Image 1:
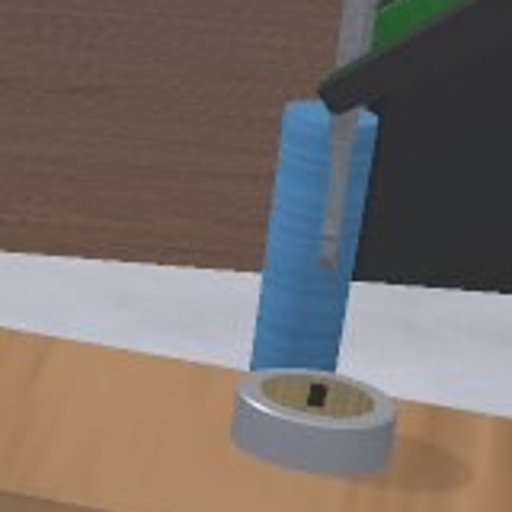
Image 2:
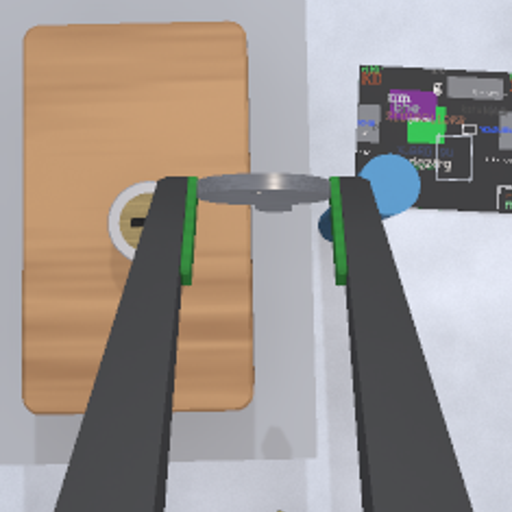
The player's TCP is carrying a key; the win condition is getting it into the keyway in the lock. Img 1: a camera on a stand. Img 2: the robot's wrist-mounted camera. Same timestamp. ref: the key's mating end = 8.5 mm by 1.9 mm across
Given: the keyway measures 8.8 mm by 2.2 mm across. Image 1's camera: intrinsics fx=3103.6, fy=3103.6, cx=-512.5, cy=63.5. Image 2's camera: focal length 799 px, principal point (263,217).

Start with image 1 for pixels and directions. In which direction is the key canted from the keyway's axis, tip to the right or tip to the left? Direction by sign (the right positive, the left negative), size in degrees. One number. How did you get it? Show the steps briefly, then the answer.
Tip at (326,268)
30 mm back along its center line: (352,62)
If it were straight, that would be at (358,58)
The difference has a component of 5.3 px to the left
At about 7.71 px/mm, that's 5.3 / 7.71 = 0.7 mm
Its back end leans asin(0.7 / 30) = 1° that way, so its tip points to the right
=> 1
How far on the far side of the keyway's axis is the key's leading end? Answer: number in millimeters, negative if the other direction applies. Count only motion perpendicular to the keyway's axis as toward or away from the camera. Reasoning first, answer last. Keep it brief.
Tip at (326,268), keyway at (317,395)
Gap along the axis ≈ 7.6 mm
Pushed straight in, it lands at (318,320)
Its miss has a component of 74.3 px further from the camera
Scale that way ≈ 2.46 px/mm
Offset = 74.3 / 2.46 = 30.2 mm
=> 30.2
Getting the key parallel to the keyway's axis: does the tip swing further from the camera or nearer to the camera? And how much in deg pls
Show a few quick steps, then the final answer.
If it were straight, the key would be seen about 72° from end-on
It's seen about 68° from end-on
Its back end leans 72 - 68 = 4° nearer to the camera, so its tip points further from the camera
=> 4° nearer
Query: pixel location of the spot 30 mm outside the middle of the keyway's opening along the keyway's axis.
(351,174)
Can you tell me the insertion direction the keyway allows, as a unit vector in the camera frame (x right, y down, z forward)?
[-0.07, 0.96, 0.27]
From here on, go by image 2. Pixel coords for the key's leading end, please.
(273,208)
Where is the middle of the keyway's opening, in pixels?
(149,222)
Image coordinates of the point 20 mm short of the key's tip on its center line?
(267,198)
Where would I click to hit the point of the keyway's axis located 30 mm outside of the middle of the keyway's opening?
(128,212)
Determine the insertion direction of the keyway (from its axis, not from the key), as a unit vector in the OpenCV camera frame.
[0.00, 0.08, 1.00]
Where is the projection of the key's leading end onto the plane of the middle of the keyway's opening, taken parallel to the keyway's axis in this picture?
(273,211)
